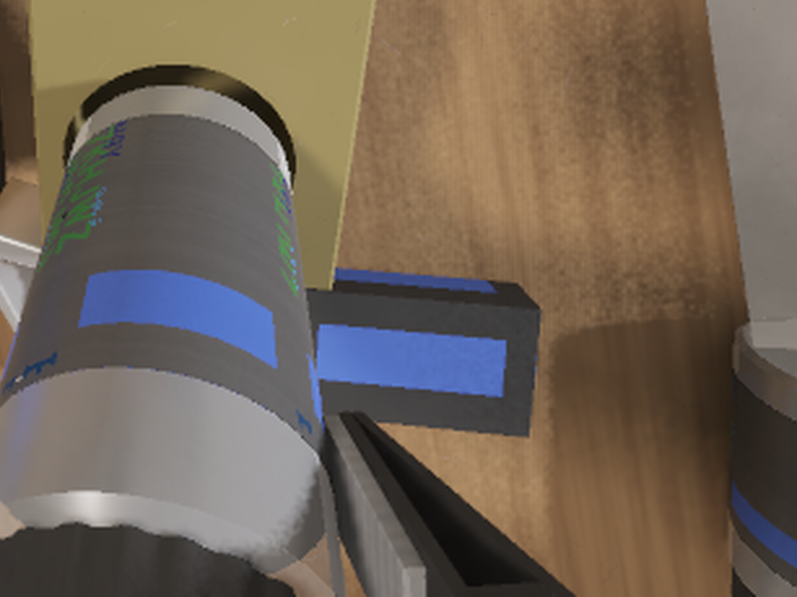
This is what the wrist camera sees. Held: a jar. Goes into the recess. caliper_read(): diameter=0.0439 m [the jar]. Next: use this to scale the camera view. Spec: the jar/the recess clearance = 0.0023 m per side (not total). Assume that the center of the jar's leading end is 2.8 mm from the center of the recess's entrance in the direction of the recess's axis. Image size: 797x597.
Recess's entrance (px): (177, 165)
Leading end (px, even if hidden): (177, 170)
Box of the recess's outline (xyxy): [63, 64, 295, 255]
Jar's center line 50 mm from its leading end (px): (157, 414)
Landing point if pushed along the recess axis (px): (178, 161)
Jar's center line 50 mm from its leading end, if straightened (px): (170, 406)
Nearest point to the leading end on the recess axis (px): (176, 174)

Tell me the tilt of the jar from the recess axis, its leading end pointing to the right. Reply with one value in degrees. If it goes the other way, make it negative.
2

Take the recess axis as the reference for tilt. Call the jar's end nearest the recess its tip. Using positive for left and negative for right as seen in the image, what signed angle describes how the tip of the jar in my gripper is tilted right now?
-2°

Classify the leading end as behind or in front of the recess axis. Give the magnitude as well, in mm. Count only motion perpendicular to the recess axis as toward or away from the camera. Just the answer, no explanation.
In front, 1.1 mm

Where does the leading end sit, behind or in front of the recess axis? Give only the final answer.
In front

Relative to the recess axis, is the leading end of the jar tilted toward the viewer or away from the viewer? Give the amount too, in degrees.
Toward, 2°
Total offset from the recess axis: 1.1 mm
